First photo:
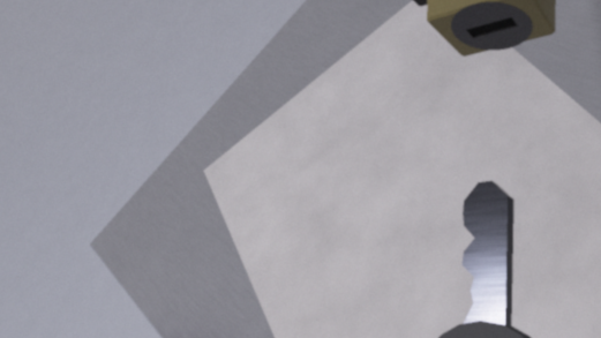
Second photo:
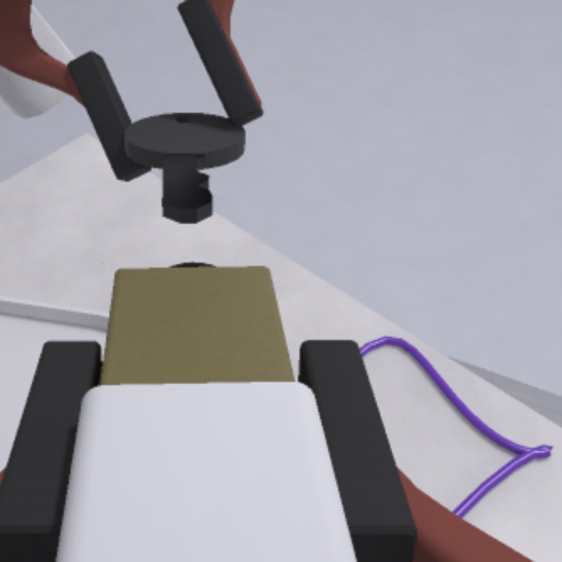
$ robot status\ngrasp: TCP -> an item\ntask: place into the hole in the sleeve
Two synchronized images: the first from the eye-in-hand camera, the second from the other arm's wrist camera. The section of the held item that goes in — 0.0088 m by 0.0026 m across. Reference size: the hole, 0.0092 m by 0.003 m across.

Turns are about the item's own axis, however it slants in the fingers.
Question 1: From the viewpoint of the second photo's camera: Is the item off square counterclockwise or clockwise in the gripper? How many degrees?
clockwise, 26.9 degrees

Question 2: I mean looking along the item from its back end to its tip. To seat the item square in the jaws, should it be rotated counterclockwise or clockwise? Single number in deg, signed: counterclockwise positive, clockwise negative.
-26.9
